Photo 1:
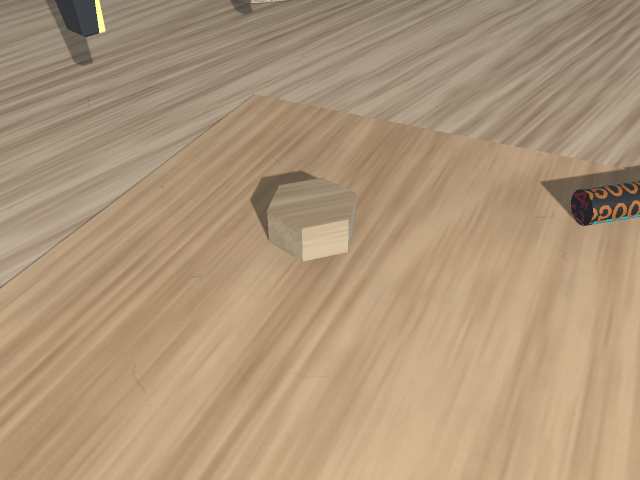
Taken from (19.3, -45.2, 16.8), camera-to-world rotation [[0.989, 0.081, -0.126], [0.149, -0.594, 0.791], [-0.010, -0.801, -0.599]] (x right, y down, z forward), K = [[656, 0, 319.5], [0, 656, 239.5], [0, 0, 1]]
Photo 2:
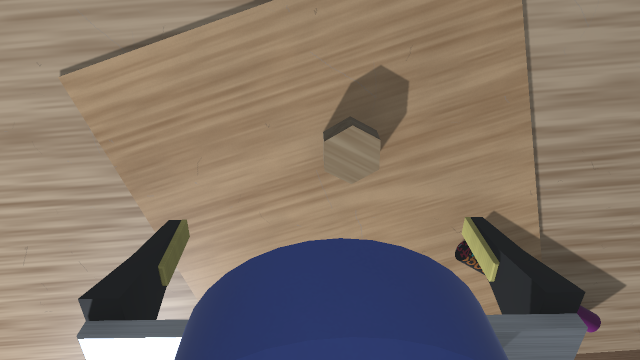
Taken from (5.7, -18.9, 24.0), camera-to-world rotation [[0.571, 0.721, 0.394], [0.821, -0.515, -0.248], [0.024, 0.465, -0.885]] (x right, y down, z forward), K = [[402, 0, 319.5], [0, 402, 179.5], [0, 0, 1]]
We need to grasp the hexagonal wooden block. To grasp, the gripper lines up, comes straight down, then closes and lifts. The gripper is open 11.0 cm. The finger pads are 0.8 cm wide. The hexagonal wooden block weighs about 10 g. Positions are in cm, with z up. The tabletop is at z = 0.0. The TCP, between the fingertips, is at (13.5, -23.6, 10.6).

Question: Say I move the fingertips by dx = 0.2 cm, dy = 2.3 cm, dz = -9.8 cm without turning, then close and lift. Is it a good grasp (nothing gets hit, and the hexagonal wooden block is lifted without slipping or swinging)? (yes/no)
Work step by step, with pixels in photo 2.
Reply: Open fingertips: (263, 118) and (444, 117)
Their height above the table: 0.8 cm
Way in: clear.
The fingers overlap it by 0.8 cm from their tips.
They only catch its edge, so the first finger pushes it aside.
Answer: no

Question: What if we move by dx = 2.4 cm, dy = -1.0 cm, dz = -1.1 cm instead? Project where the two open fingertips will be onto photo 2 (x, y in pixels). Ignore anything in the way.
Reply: (216, 261) and (458, 258)

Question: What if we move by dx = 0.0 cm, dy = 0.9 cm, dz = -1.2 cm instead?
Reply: (211, 200) and (471, 198)

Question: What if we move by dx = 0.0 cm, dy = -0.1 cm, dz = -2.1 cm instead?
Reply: (198, 202) and (444, 200)

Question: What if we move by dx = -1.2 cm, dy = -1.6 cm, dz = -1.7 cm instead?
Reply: (151, 204) and (404, 202)

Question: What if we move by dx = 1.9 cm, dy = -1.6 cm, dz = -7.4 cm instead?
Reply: (224, 191) and (409, 189)

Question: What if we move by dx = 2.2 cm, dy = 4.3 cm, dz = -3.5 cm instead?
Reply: (309, 172) and (540, 170)

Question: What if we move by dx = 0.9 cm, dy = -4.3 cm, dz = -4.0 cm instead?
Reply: (159, 235) and (370, 233)

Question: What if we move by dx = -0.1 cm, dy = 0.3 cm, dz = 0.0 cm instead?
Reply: (193, 222) and (469, 219)
